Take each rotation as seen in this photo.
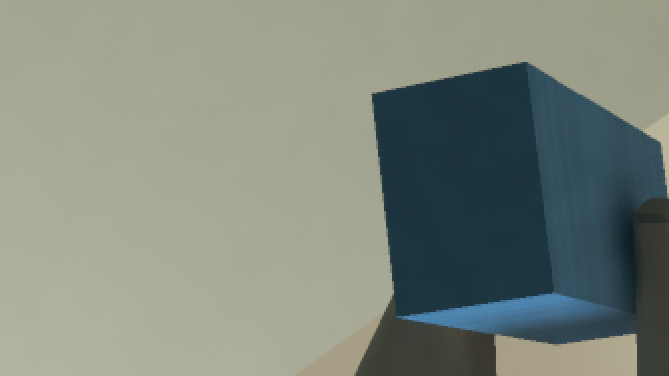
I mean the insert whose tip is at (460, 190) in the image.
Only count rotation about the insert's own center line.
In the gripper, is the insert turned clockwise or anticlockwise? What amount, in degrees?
9 degrees anticlockwise
